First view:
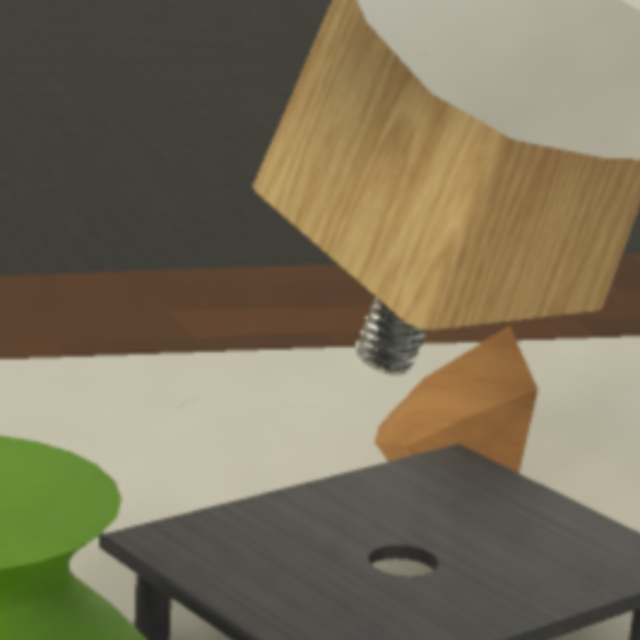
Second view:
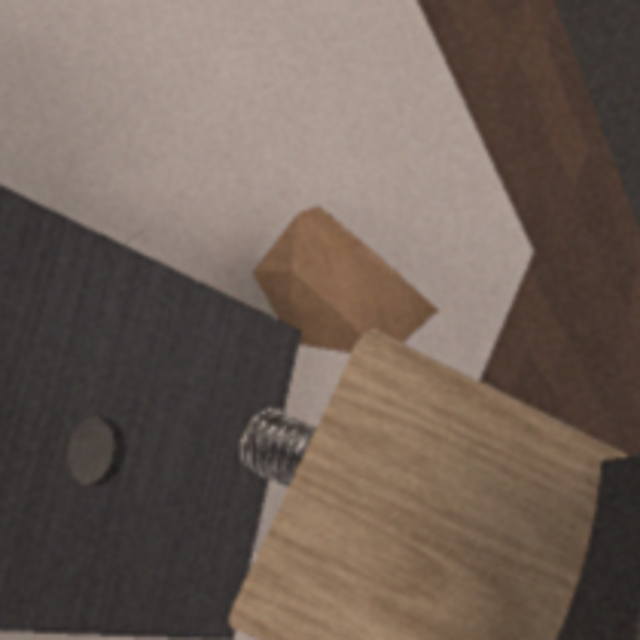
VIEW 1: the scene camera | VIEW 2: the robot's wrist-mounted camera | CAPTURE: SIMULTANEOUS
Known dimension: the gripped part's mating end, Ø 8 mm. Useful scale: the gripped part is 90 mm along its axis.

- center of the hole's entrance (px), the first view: (403, 560)
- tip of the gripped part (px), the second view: (260, 437)
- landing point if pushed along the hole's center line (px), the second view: (84, 419)
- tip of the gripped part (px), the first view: (383, 359)
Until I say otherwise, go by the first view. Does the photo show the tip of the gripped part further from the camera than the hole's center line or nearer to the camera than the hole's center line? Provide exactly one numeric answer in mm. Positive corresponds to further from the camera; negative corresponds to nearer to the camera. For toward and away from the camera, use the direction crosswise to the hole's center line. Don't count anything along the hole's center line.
0.4
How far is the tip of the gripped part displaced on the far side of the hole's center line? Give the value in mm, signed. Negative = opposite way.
0.4
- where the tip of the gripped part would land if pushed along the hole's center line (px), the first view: (366, 555)
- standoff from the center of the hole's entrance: 27.9 mm
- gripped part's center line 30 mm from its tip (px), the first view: (465, 152)
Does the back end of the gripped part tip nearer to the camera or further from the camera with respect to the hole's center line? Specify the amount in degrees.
nearer, 8.5°
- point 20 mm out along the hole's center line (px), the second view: (220, 465)
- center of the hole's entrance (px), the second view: (97, 451)
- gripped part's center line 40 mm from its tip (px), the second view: (544, 574)
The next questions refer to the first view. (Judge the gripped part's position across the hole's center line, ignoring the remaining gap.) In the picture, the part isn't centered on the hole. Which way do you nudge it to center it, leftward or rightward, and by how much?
Rightward, 4.9 mm
